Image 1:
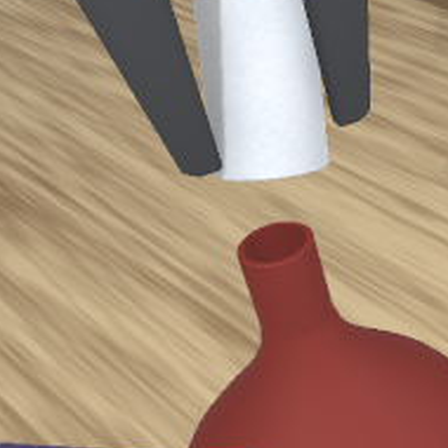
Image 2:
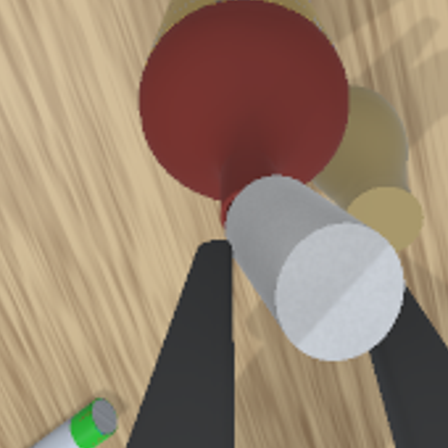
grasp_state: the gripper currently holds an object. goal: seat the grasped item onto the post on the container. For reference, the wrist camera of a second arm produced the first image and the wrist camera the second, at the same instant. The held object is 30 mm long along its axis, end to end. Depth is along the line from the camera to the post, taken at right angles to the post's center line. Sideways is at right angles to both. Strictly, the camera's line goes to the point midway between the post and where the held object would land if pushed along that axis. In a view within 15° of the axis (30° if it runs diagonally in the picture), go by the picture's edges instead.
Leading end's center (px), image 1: (272,169)
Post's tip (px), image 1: (275,242)
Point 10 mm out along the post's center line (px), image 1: (260,194)
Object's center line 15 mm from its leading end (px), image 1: (262,80)
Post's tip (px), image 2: (250,215)
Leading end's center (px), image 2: (274,225)
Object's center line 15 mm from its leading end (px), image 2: (302,253)
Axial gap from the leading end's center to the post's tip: 1.06 cm
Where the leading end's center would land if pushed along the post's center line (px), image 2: (270,193)
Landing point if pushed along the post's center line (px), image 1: (286,220)
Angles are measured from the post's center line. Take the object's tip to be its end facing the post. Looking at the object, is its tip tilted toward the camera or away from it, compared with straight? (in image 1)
toward
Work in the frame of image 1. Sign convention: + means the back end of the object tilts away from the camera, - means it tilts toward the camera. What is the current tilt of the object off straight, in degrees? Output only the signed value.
+20
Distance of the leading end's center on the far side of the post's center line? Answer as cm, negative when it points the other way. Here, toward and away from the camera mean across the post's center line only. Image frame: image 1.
+0.56
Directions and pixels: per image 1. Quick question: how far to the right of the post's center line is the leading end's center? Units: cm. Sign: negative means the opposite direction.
+0.28
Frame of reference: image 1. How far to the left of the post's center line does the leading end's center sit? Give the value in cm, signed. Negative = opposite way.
-0.28
